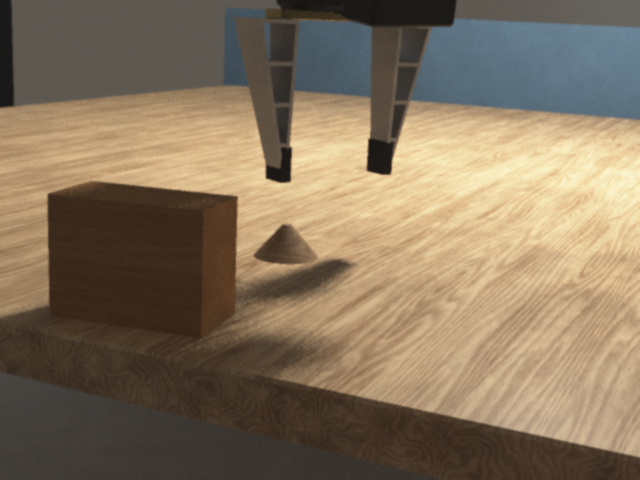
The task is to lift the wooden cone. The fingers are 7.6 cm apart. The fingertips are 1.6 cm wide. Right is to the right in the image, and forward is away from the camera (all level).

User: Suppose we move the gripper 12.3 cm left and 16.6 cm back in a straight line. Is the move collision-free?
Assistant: No.
